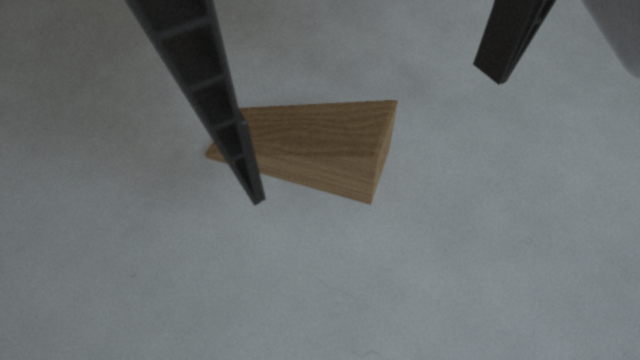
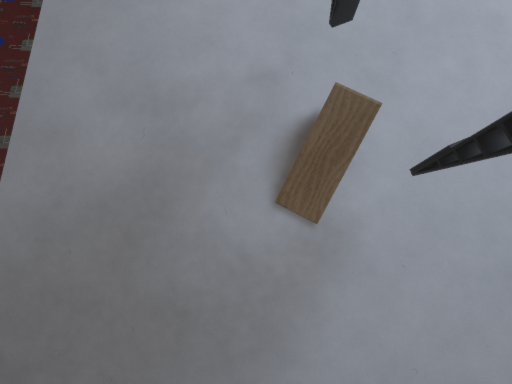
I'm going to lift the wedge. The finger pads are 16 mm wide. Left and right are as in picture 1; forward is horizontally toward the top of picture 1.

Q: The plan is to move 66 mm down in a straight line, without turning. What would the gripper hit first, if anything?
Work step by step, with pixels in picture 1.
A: Path of the gripper's tip: (381, 124) to (369, 211)
Height above the table: 48 mm to -18 mm
After 49 mm, a finger hits the table at (276, 260).
Answer: The table
